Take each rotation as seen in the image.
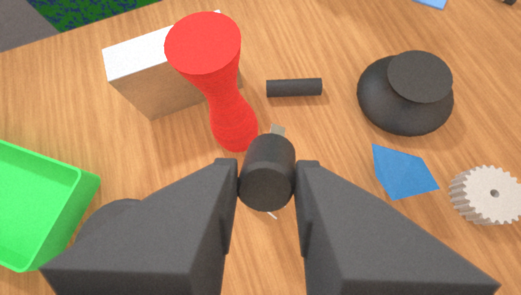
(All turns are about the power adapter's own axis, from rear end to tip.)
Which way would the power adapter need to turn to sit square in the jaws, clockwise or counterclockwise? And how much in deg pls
19 degrees counterclockwise
